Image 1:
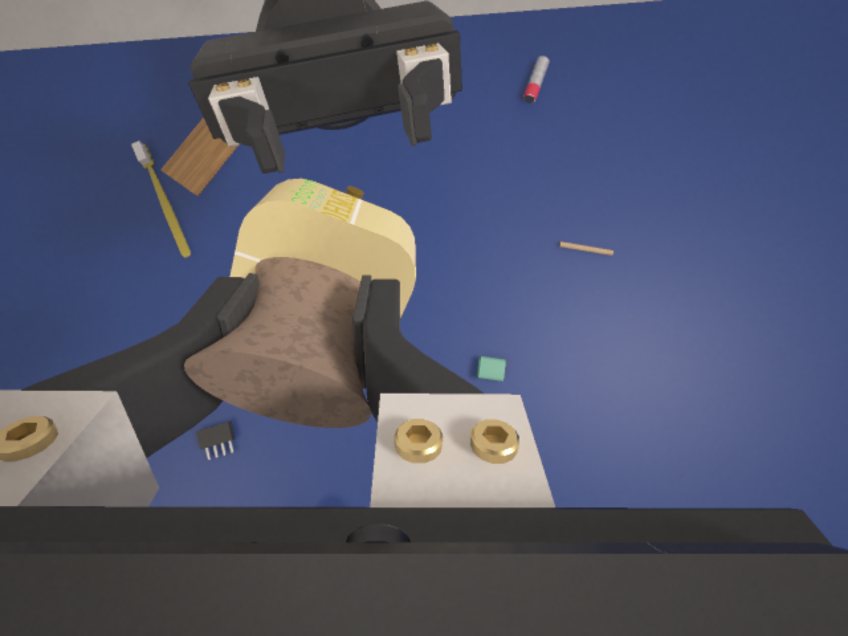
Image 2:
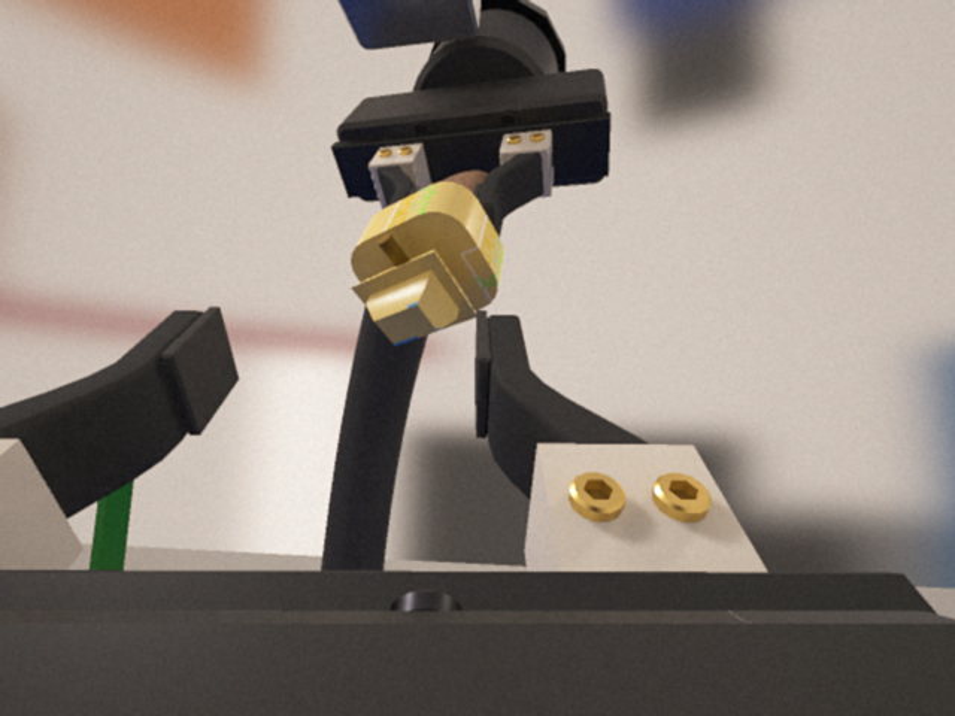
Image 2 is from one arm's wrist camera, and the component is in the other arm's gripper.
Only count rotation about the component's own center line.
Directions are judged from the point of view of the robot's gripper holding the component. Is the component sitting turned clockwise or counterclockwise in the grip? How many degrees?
Clockwise, 21°
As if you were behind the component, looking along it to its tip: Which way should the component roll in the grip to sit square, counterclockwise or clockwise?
Counterclockwise
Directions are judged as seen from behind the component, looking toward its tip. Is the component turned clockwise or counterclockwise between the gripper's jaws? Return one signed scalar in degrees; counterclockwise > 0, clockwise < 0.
-21
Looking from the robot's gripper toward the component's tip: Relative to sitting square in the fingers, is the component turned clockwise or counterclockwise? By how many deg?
Clockwise, 21°
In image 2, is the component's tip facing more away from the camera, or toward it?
Toward
